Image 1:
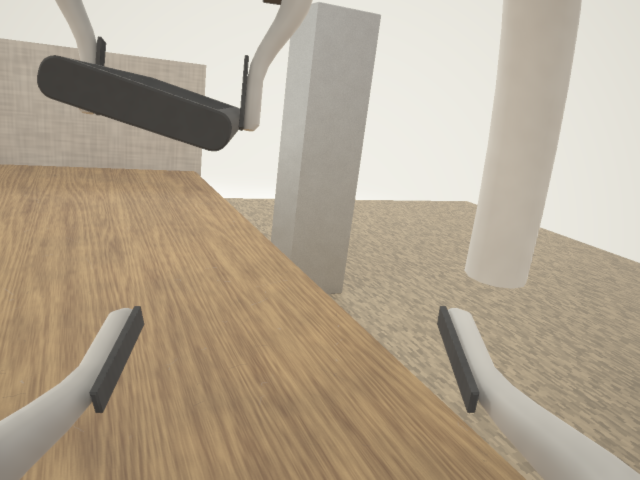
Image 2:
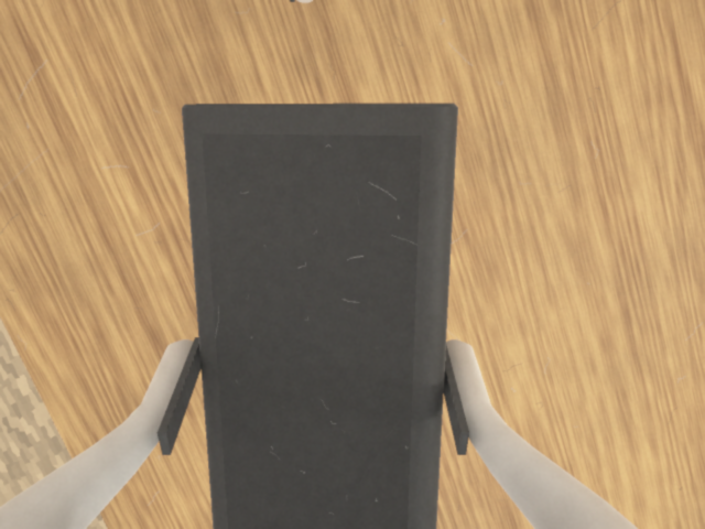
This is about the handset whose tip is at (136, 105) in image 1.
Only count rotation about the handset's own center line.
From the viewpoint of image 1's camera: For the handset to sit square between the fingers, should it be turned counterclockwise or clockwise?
Counterclockwise
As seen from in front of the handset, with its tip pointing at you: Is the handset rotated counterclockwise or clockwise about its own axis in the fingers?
Clockwise
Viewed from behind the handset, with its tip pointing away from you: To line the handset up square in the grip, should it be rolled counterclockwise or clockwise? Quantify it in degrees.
Clockwise, 13°
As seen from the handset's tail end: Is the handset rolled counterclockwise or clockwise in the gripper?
Counterclockwise
